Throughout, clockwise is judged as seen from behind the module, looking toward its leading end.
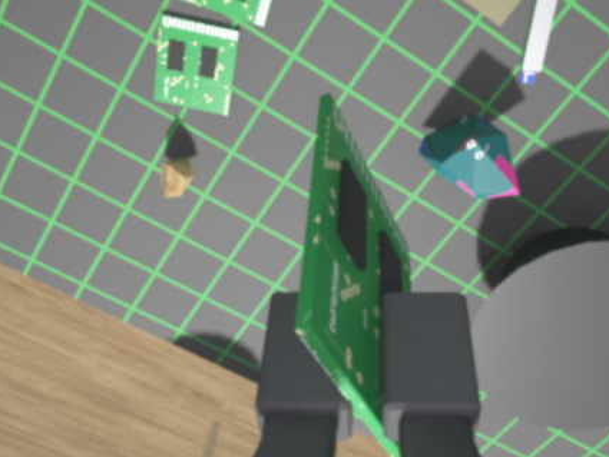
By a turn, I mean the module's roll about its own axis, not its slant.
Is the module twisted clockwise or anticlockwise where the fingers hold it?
anticlockwise
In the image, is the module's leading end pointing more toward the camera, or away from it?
away
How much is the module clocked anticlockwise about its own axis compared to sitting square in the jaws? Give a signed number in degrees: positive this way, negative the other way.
22
